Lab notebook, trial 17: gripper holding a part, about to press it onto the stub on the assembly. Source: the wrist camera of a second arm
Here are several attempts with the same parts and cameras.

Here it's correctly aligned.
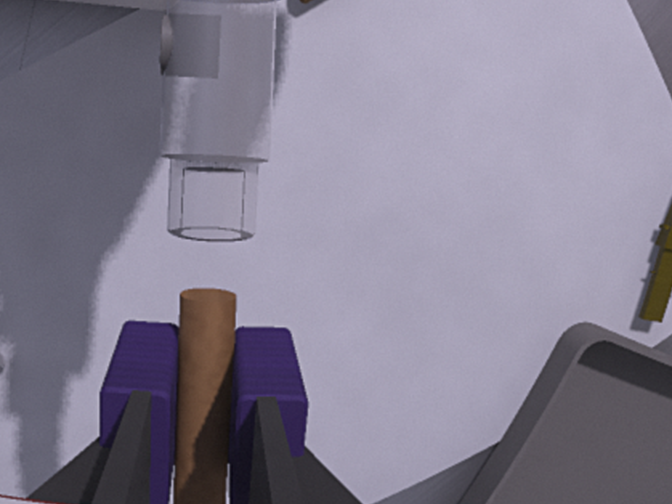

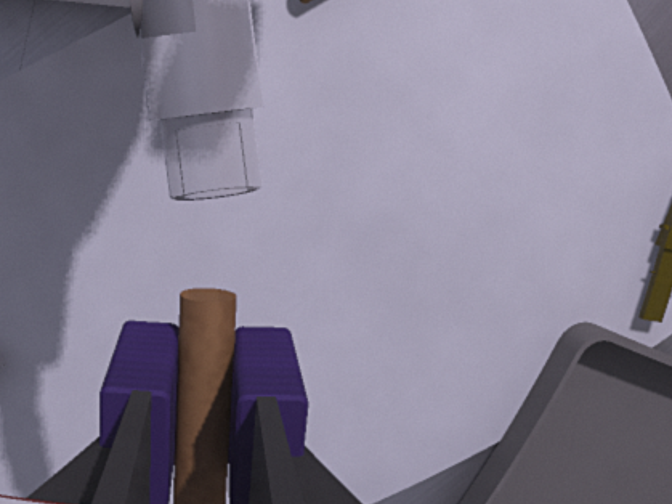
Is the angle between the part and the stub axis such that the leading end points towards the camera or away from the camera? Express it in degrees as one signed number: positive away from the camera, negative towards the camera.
-1
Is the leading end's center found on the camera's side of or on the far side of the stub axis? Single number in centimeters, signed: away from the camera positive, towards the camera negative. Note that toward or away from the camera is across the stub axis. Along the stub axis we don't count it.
-0.5
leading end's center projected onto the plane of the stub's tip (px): (211, 303)

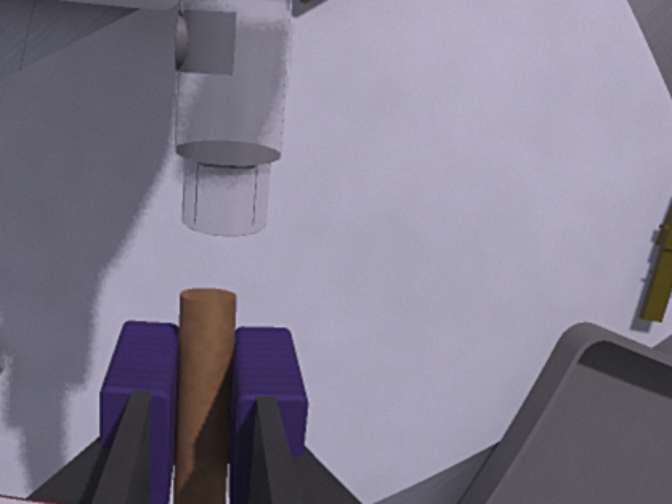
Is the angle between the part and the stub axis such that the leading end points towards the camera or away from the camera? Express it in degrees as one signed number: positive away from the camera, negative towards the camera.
10
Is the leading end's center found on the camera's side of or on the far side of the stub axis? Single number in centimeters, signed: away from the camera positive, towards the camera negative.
0.5
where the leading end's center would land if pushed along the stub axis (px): (221, 287)

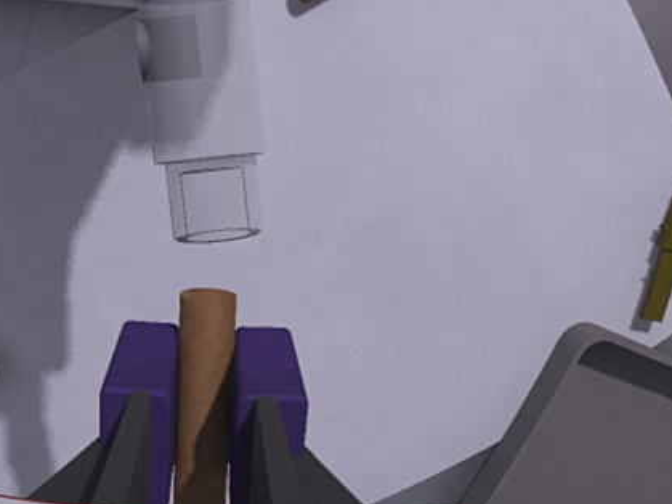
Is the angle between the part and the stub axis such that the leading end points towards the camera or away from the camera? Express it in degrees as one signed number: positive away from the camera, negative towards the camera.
-2
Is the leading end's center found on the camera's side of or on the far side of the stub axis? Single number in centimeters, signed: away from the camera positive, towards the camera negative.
-0.2
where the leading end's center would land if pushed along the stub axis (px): (215, 299)

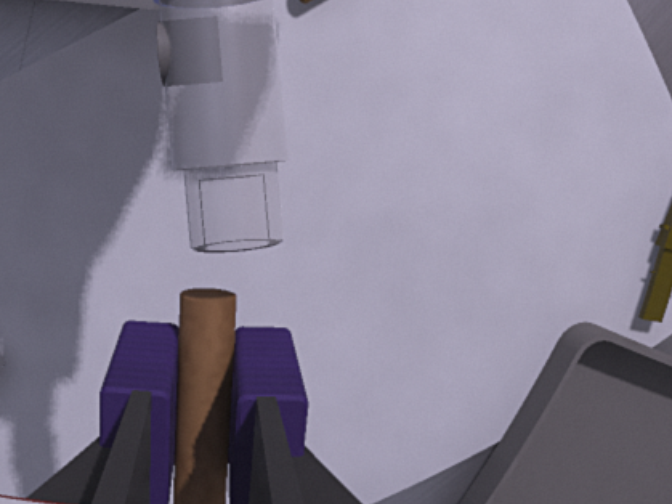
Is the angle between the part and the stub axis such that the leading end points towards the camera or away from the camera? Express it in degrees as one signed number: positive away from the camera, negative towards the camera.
-3
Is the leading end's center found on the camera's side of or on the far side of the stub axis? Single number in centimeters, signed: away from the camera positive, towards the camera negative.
-0.6
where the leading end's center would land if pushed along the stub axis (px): (234, 307)

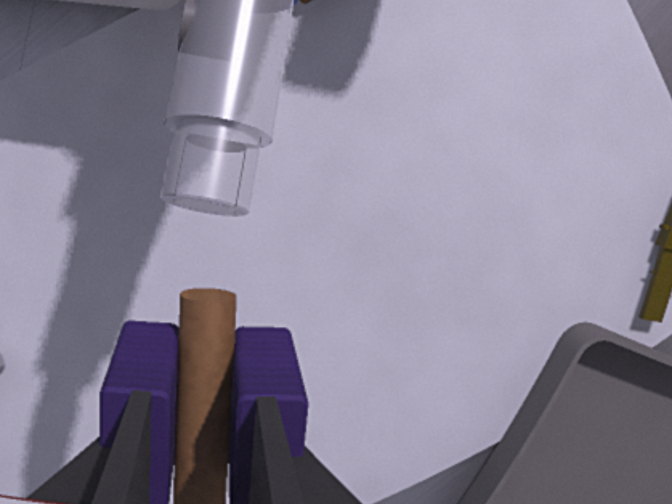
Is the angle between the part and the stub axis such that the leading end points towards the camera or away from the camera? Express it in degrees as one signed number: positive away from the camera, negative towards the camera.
-17
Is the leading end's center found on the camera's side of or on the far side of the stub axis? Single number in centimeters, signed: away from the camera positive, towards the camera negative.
-0.2
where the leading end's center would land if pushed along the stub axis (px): (200, 298)

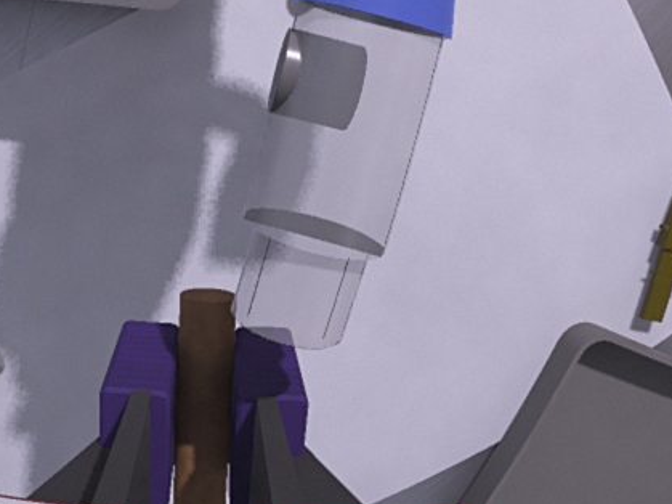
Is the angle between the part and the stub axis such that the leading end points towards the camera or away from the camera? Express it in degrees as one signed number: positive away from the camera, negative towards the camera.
6
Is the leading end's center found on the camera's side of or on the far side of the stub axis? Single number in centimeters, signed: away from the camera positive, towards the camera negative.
-2.5
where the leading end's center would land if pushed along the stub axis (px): (284, 354)

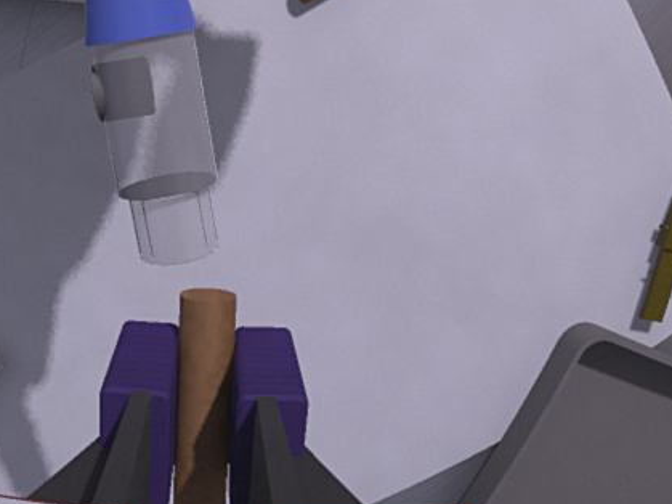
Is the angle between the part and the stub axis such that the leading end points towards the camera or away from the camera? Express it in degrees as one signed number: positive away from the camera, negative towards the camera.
8
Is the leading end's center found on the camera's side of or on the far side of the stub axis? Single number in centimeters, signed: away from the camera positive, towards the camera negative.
1.1
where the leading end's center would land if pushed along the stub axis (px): (178, 276)
